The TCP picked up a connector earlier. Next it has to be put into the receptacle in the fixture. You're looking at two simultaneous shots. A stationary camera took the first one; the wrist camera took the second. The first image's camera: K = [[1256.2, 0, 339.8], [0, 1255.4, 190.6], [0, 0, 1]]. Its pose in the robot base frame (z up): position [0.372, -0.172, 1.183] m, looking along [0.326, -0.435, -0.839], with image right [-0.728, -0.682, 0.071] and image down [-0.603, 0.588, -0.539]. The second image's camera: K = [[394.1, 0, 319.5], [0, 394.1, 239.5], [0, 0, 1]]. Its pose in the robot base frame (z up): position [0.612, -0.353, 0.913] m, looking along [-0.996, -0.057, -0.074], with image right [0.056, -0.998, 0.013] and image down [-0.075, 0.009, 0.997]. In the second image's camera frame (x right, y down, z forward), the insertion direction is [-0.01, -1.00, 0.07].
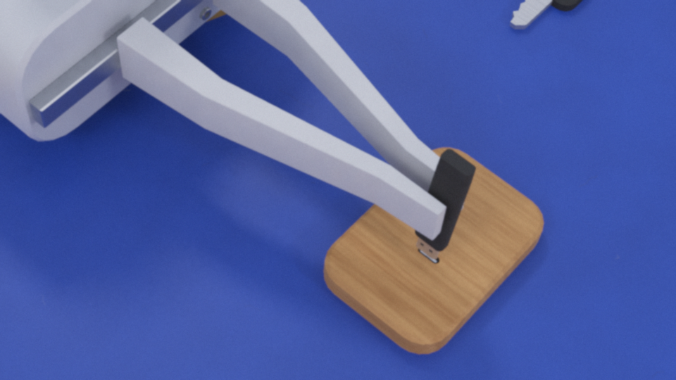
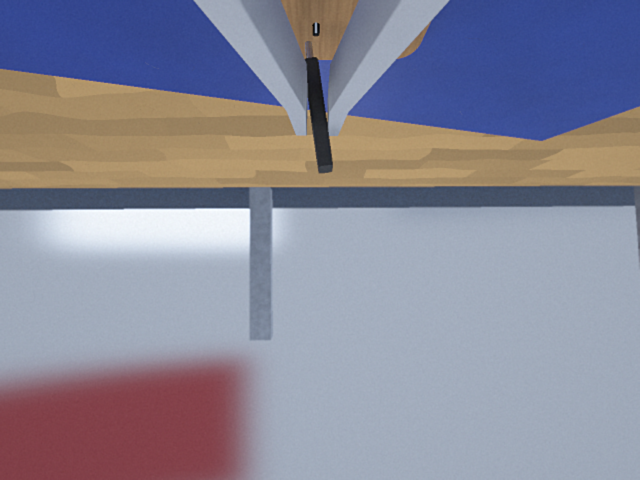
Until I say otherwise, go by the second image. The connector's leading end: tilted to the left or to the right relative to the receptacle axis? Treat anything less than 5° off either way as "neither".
Left

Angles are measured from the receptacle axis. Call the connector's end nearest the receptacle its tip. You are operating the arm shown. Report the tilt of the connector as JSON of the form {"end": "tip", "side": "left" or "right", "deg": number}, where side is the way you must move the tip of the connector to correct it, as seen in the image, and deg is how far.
{"end": "tip", "side": "right", "deg": 7}

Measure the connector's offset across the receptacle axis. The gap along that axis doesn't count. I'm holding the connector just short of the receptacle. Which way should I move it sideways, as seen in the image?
Right.

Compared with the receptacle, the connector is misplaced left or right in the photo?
Left
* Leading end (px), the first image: x=426, y=251
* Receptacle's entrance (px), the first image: x=428, y=254
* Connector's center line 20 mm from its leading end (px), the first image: x=439, y=214
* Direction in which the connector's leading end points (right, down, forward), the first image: [-0.15, 0.61, 0.78]
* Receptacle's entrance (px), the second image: x=316, y=29
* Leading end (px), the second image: x=308, y=46
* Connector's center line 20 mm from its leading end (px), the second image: x=315, y=99
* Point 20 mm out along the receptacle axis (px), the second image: x=316, y=82
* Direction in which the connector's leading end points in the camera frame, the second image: [-0.14, -0.99, 0.07]
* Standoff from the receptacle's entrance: 6.4 mm
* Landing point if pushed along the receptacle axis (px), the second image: x=308, y=30
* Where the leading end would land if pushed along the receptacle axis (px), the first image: x=424, y=261
